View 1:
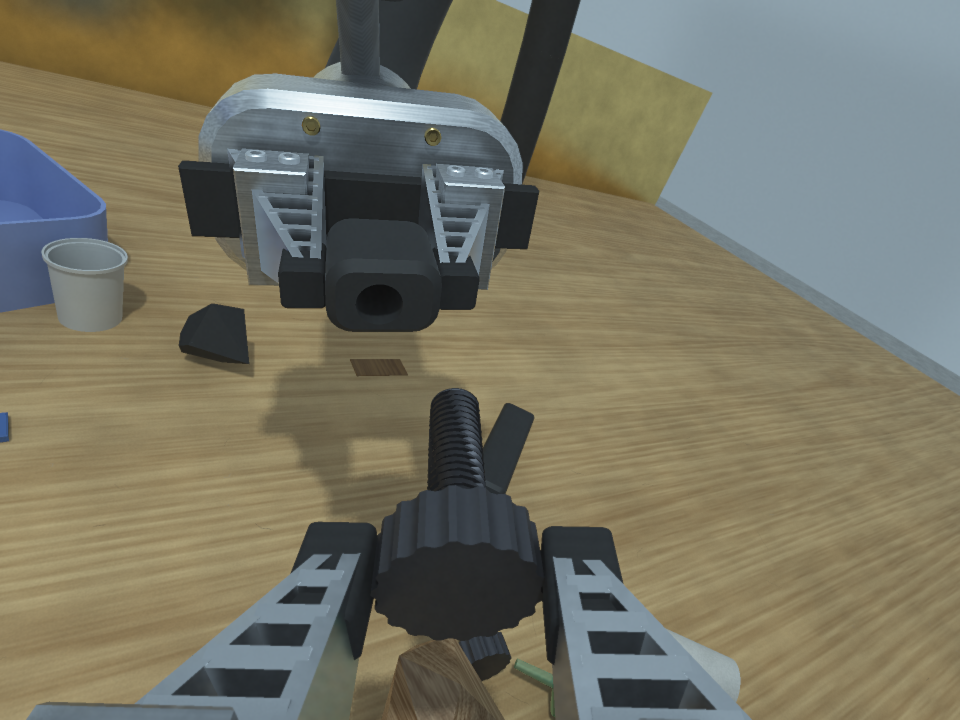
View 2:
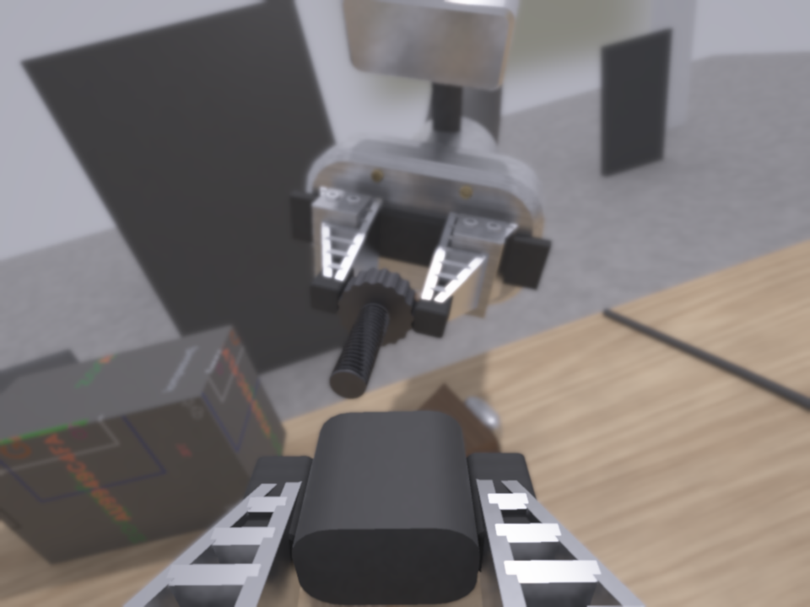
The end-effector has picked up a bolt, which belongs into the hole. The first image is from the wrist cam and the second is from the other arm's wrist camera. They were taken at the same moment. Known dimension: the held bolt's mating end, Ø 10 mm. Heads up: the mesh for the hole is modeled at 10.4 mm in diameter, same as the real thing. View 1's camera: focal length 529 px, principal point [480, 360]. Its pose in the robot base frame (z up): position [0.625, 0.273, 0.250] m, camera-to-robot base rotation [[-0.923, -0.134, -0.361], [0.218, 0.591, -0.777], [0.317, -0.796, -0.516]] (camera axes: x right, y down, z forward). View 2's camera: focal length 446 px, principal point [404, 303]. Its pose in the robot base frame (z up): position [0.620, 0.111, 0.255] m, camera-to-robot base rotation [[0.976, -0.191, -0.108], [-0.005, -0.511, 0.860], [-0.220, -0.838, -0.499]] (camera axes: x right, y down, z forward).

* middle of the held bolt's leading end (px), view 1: [454, 406]
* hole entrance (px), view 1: [379, 304]
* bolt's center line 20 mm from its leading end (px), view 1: [456, 481]
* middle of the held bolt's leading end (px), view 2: [347, 385]
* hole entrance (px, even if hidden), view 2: [398, 443]
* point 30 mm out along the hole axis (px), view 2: [401, 348]
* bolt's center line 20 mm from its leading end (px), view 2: [366, 338]
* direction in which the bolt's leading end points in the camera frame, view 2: [-0.16, 0.52, -0.84]
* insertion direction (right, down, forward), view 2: [-0.01, 0.50, -0.87]
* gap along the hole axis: 26 mm
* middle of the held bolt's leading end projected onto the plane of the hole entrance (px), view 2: [331, 472]
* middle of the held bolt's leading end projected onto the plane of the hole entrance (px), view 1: [436, 333]
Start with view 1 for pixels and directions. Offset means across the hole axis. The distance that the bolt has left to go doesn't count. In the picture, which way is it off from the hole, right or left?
right
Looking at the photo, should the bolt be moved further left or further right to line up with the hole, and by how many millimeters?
Further left, 12 mm
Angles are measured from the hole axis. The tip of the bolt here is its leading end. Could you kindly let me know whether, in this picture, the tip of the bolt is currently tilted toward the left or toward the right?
The tip is tilted toward the right.
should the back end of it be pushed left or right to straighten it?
right
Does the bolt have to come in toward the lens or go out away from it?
in
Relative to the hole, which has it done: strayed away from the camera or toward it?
away
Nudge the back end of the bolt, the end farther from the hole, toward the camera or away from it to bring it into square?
Away from it
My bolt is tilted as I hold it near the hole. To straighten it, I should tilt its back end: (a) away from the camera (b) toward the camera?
a
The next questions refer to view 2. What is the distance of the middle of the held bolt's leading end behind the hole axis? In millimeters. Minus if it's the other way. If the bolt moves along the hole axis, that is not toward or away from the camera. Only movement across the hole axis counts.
+10
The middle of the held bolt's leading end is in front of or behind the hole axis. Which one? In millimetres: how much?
behind, 10 mm
